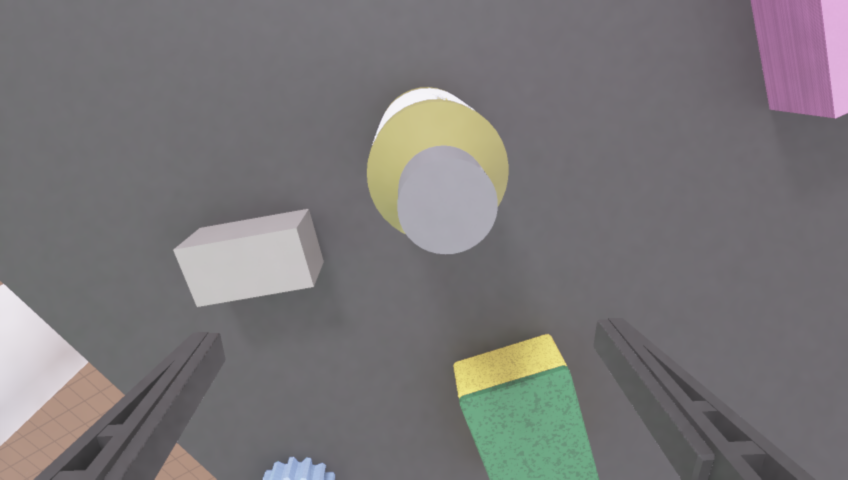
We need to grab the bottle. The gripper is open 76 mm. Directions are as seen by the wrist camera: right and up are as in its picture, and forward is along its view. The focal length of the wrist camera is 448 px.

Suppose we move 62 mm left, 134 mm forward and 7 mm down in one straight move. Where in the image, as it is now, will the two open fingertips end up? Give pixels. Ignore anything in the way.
(219, 297) and (371, 292)

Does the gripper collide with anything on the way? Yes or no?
No

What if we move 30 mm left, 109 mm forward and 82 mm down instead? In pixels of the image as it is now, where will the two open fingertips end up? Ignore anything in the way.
(266, 472) and (436, 464)

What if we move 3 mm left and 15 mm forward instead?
(241, 330) and (559, 319)

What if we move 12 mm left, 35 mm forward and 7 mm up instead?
(238, 290) and (507, 281)
